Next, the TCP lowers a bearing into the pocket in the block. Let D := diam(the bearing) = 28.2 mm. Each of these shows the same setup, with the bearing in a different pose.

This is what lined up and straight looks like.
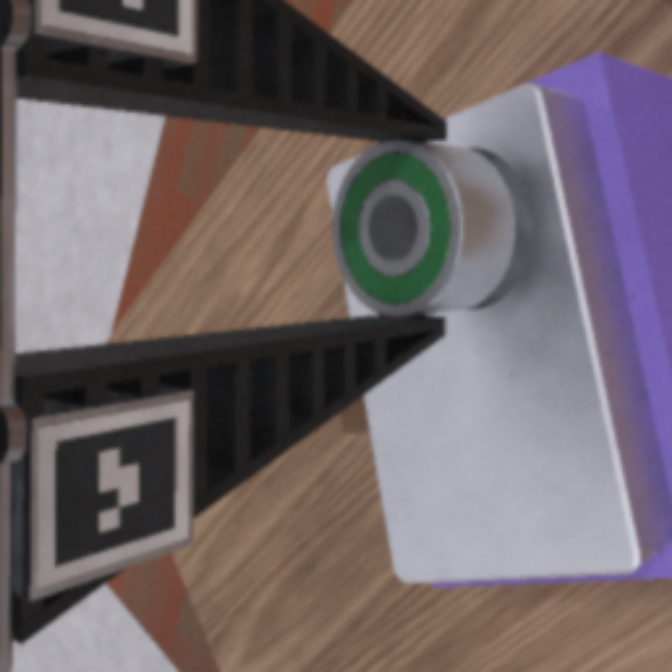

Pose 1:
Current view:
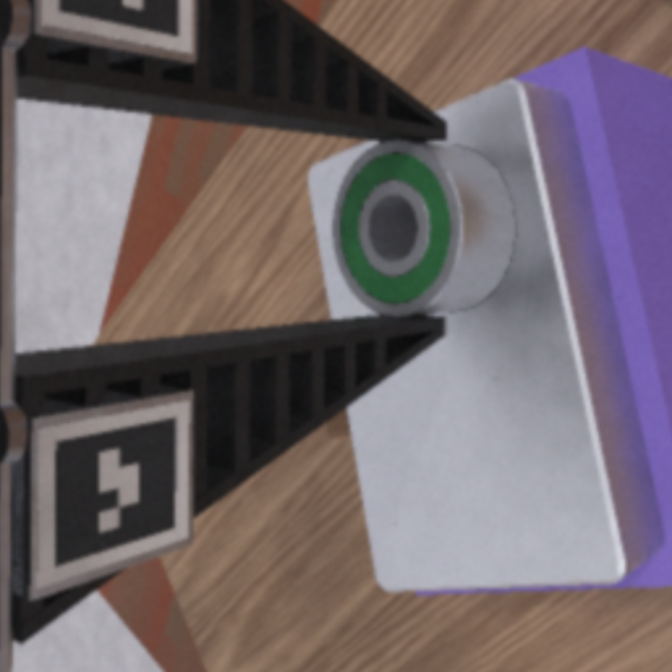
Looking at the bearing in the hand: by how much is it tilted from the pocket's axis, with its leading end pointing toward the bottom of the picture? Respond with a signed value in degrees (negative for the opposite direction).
0.2
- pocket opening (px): [448, 228]
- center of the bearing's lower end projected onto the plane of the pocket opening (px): [449, 228]

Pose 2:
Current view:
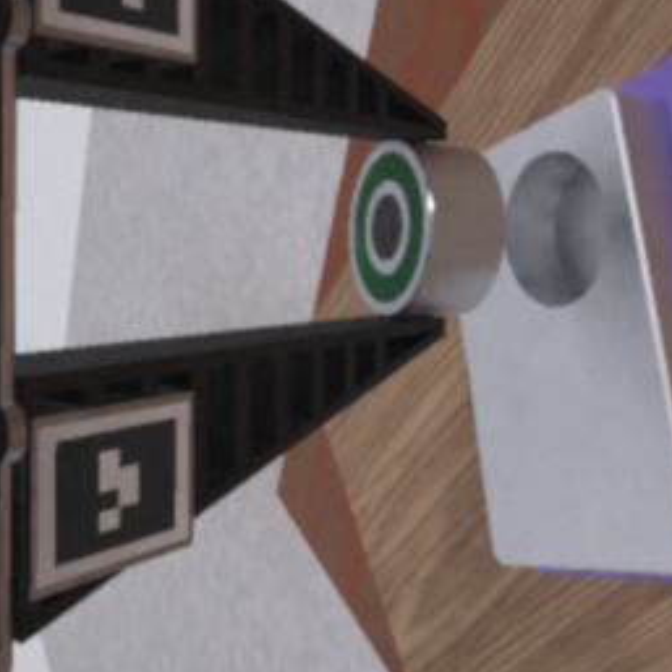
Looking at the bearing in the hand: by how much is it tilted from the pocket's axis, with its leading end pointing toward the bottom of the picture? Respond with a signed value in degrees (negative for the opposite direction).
2.2
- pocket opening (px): [552, 229]
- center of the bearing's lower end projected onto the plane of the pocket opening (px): [542, 231]

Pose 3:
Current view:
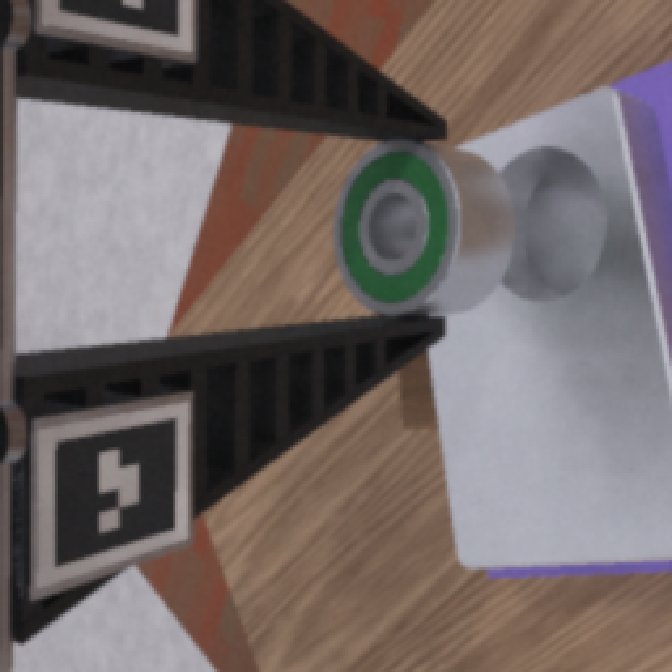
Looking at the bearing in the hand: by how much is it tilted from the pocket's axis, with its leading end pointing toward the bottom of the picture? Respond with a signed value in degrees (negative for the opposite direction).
0.2
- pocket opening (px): [541, 223]
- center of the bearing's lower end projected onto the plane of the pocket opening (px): [512, 236]

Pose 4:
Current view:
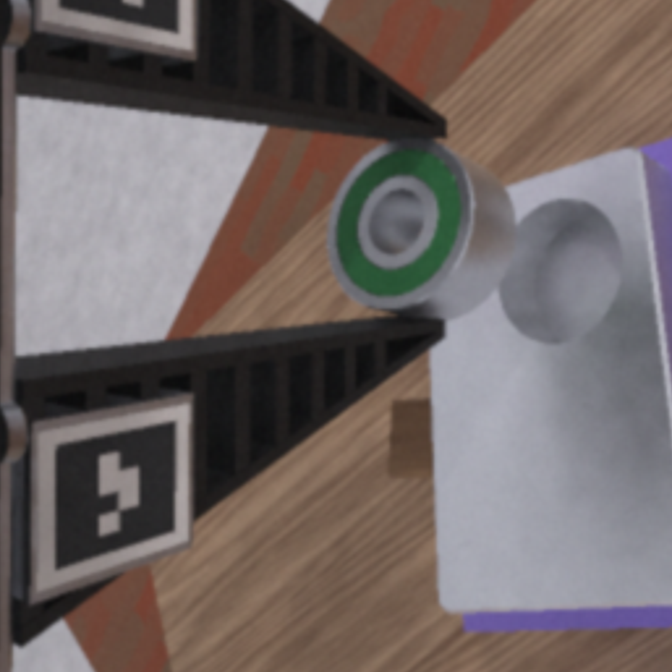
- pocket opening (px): [557, 269]
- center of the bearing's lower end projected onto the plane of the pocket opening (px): [530, 267]

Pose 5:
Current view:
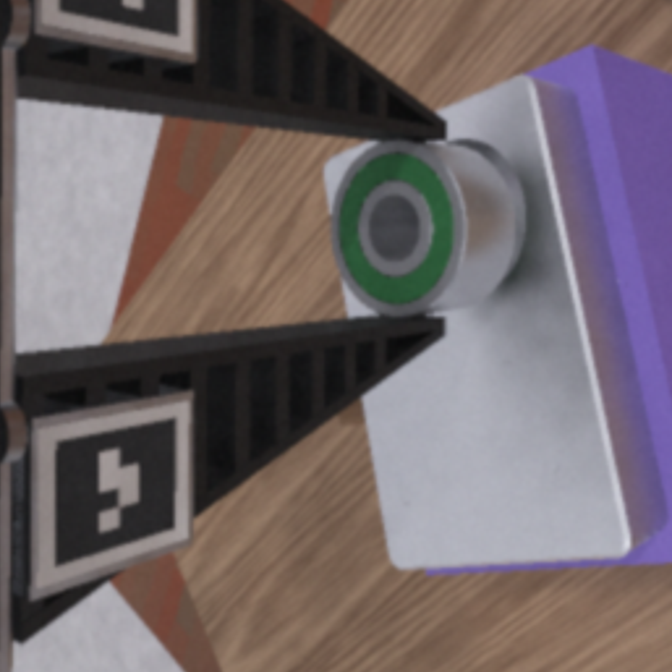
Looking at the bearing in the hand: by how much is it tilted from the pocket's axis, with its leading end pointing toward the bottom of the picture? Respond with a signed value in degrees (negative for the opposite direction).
-0.7
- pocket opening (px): [460, 218]
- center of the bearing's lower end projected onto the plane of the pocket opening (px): [468, 227]

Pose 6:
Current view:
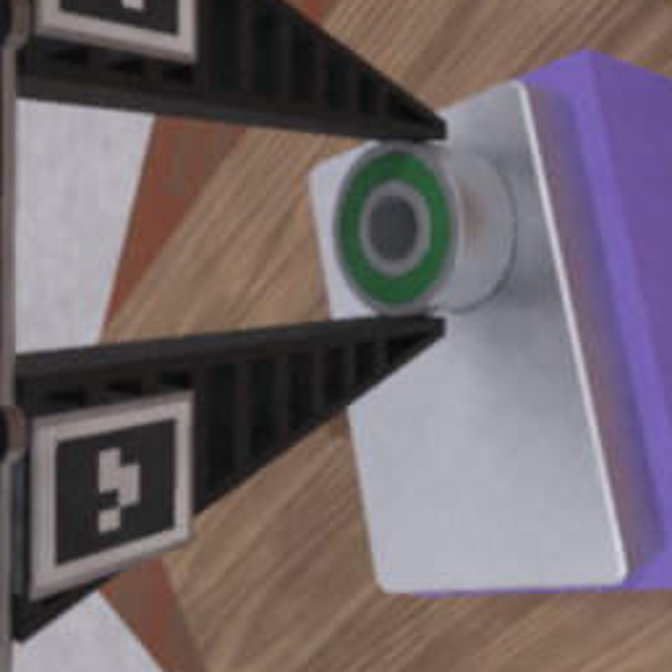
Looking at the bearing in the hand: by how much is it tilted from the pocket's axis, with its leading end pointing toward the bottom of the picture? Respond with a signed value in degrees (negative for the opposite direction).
0.0
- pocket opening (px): [450, 229]
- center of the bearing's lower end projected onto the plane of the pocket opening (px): [449, 228]

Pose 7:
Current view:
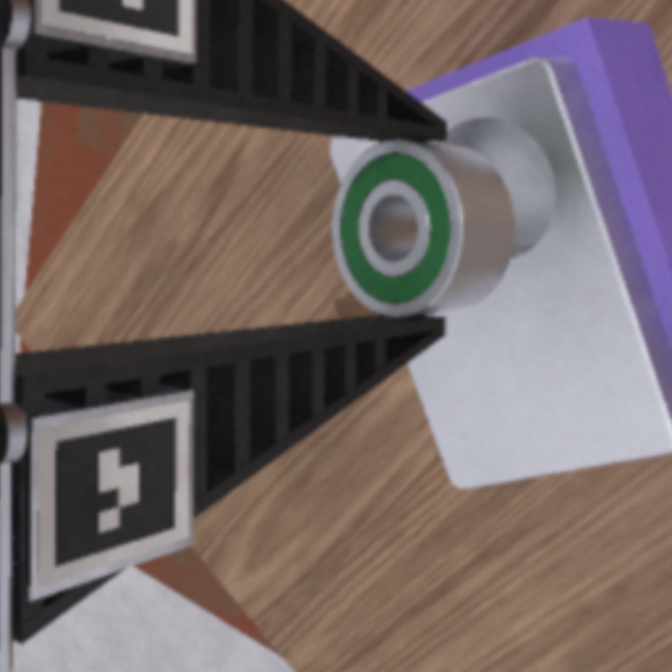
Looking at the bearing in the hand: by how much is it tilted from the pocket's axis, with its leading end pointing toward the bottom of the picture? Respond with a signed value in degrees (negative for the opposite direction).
14.9
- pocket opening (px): [488, 190]
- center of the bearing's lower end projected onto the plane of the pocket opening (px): [505, 205]
